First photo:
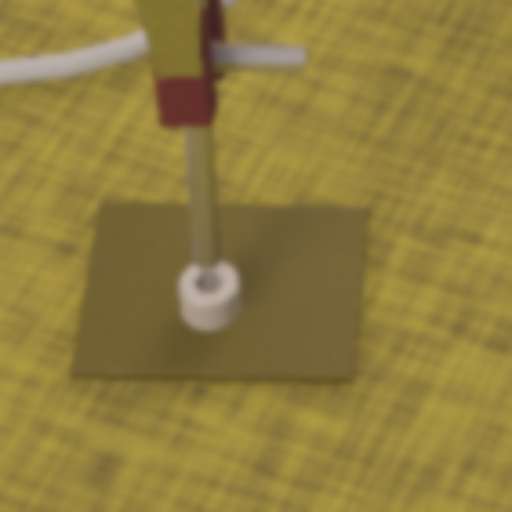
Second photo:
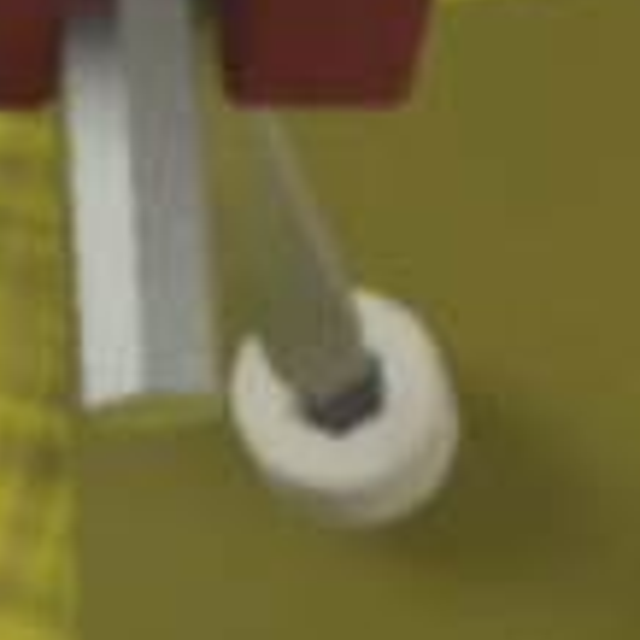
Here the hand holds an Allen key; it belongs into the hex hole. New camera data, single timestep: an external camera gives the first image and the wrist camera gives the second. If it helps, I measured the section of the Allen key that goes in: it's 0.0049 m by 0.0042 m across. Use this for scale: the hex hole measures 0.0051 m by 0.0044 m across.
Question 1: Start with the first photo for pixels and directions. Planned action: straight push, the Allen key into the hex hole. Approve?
Yes. It's lined up and straight, so guide it straight in.
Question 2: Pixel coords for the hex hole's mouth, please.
(209, 281)
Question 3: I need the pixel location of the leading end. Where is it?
(207, 261)
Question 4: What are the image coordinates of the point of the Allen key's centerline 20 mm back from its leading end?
(202, 182)
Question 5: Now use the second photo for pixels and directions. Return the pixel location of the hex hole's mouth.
(335, 386)
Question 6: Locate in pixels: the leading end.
(319, 352)
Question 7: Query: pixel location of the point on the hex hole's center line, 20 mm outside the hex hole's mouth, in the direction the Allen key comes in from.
(274, 250)
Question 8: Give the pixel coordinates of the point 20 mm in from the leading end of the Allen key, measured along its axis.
(254, 209)
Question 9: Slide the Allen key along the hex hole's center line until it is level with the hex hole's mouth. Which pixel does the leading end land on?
(334, 386)
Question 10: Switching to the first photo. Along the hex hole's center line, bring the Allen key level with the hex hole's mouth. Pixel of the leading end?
(209, 281)
